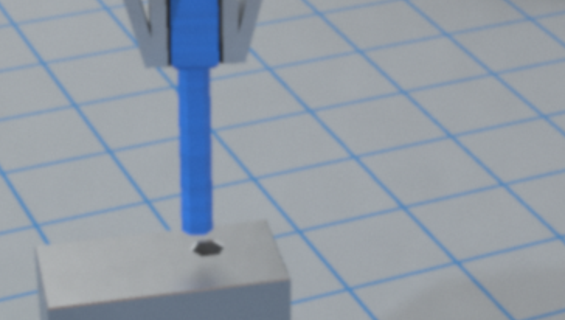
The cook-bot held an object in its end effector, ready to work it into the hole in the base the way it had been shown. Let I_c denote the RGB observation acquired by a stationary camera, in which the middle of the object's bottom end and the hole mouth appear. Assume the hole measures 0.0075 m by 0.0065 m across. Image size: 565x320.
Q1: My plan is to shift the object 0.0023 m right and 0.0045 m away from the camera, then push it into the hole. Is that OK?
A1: No. Tilt the object's back end 8° toward the camera, pivoting on its bottom. Roll it 5° counterclockwise, as seen from its back end. Then make that move, and guide it straight in.
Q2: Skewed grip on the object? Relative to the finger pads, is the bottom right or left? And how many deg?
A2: left, 1°
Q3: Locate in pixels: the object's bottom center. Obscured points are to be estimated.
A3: (197, 229)
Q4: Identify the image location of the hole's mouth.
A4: (207, 247)
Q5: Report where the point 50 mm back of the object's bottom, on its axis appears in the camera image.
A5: (192, 18)
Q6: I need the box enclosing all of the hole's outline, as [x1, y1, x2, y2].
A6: [192, 239, 223, 255]
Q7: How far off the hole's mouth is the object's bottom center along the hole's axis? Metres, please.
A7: 0.0076 m
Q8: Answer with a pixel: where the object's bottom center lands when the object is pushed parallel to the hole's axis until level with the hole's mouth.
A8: (198, 258)
